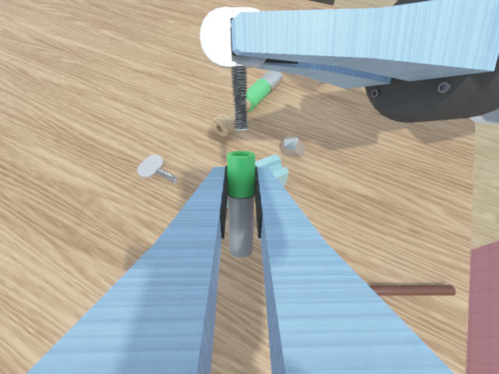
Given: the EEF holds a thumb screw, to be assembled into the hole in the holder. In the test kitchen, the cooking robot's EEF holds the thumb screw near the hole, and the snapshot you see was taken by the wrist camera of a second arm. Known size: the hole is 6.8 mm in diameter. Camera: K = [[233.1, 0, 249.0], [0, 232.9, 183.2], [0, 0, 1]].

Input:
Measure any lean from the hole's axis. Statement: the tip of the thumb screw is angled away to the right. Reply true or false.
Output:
true

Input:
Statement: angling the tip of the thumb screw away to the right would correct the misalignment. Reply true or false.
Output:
false

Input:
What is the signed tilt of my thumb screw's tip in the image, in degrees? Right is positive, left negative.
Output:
3°
